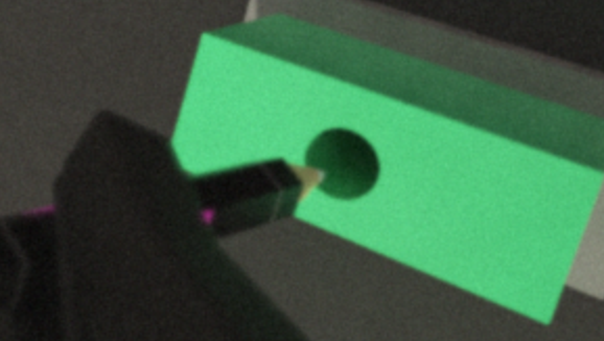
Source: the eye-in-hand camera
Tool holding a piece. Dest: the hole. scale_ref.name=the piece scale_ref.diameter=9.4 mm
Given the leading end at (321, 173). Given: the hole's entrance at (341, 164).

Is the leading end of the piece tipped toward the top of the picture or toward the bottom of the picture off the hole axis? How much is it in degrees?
Down, 4°
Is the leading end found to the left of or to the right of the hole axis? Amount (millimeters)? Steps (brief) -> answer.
Leading end at (321, 173), hole at (341, 164)
Gap along the axis ≈ 7.8 mm
Pushed straight in, it lands at (335, 164)
Its miss has a component of 6.2 px to the left
Scale that way ≈ 6.46 px/mm
Offset = 6.2 / 6.46 = 1.0 mm
Answer: Left, 1.0 mm
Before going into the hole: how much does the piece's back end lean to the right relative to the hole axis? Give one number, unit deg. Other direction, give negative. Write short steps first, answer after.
Leading end at (321, 173)
50 mm back along its center line: (157, 219)
If it were straight, that would be at (203, 258)
The difference has a component of 49.2 px to the left
At about 8.04 px/mm, that's 49.2 / 8.04 = 6.1 mm
Its back end leans asin(6.1 / 50) = 7° that way, so its leading end points to the right
Answer: -7
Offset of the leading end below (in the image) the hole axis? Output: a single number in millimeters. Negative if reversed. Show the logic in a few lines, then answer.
Leading end at (321, 173), hole at (341, 164)
Gap along the axis ≈ 7.8 mm
Pushed straight in, it lands at (335, 164)
Its miss has a component of 1.1 px toward the bottom of the picture
Scale that way ≈ 6.11 px/mm
Offset = 1.1 / 6.11 = 0.2 mm
Answer: 0.2
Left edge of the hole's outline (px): (304, 159)
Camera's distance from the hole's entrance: 19.0 cm
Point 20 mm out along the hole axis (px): (305, 190)
